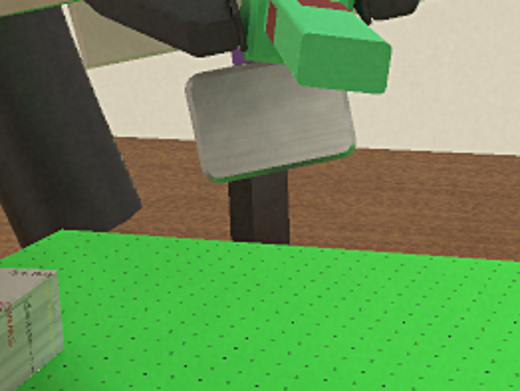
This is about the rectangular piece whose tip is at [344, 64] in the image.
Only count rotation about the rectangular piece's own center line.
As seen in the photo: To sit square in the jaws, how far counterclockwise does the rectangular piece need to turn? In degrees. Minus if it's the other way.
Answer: 18.7

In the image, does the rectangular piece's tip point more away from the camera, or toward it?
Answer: toward

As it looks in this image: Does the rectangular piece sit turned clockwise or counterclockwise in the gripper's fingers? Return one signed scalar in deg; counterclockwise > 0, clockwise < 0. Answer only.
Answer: -18.7

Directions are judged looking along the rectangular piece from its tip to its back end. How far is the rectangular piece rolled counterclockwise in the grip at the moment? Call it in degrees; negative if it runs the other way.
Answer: -18.7
